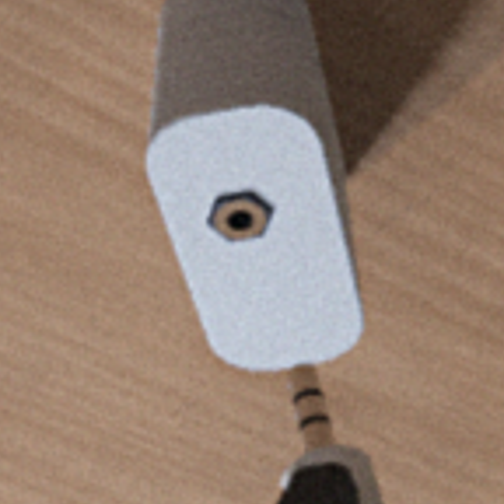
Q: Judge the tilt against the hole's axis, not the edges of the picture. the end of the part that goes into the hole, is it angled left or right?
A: left
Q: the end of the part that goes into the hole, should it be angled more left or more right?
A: right
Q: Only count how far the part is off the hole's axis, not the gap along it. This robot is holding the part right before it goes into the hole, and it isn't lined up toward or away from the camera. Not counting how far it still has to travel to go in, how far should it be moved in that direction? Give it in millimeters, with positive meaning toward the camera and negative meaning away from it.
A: -11 mm
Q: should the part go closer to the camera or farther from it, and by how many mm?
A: farther from the camera, 11 mm
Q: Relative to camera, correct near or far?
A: Far
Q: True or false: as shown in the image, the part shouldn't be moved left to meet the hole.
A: False
